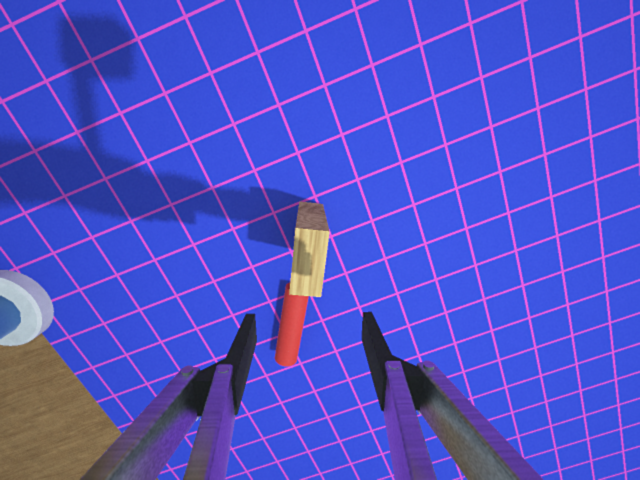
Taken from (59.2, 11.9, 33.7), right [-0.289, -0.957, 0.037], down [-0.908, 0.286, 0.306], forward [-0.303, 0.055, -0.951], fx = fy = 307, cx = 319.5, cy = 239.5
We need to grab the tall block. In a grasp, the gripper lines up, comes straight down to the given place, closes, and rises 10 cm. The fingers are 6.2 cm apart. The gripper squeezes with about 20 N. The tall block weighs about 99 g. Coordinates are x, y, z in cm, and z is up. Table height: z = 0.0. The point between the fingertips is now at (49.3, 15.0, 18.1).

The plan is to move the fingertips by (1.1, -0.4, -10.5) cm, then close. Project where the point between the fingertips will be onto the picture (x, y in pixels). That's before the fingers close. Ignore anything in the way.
(309, 248)

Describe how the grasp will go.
It's held firmly, and lifts cleanly.
